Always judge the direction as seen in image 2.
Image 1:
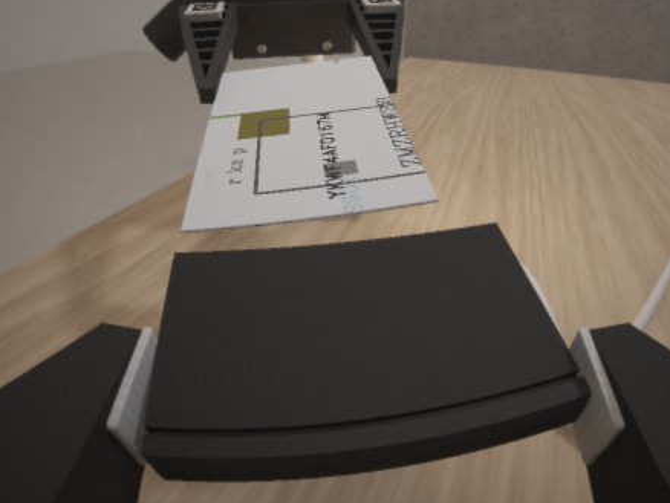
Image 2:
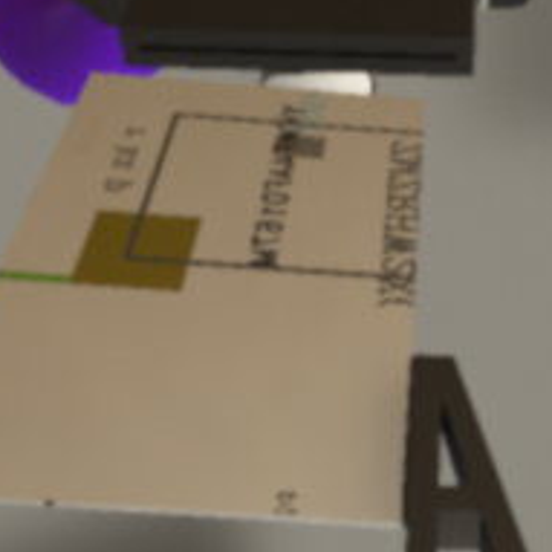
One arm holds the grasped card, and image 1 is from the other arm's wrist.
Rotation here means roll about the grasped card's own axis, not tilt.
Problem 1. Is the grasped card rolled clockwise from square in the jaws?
yes
